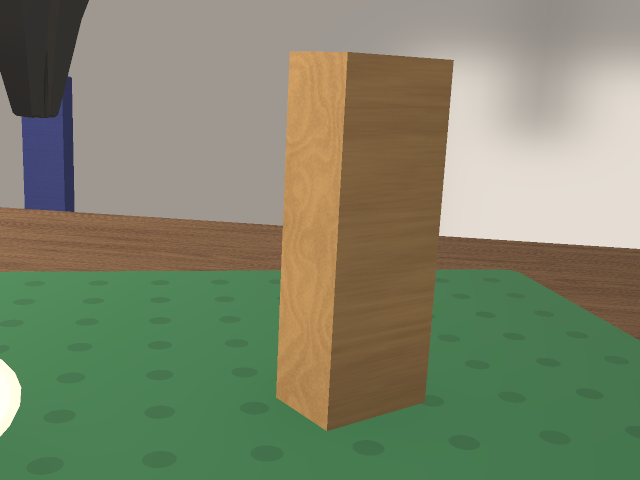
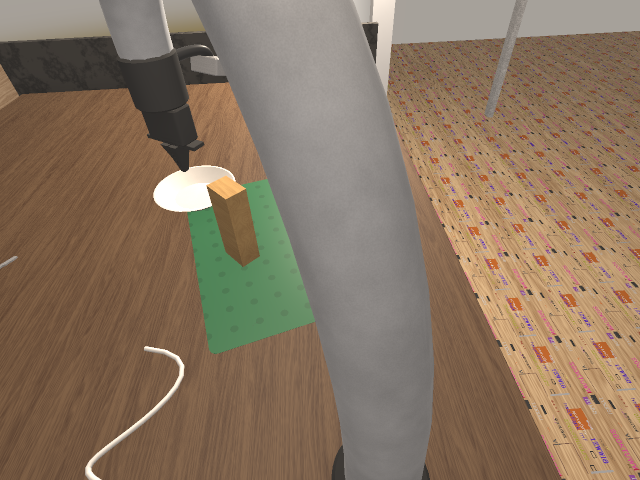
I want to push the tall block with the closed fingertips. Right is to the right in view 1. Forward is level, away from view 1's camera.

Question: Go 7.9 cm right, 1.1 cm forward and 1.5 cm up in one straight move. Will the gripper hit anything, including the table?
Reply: No
